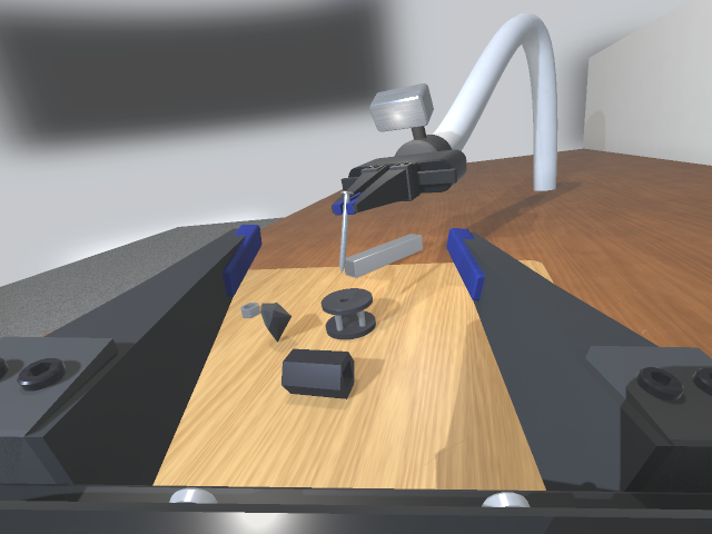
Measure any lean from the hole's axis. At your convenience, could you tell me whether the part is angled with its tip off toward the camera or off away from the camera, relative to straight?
Toward
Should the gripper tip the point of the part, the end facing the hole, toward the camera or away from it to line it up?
Away from it
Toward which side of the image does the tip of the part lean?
Left
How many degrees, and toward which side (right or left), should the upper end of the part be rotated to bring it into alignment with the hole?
13° to the left
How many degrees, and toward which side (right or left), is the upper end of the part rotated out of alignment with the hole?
13° to the right
